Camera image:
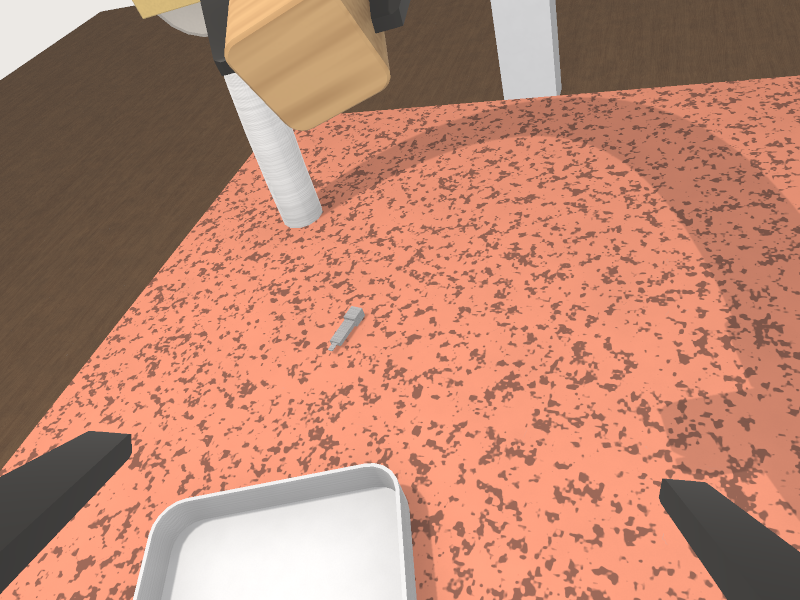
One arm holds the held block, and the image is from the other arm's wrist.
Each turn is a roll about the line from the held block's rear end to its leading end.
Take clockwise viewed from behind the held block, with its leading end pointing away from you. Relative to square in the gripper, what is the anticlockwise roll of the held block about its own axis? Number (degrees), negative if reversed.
-16.1
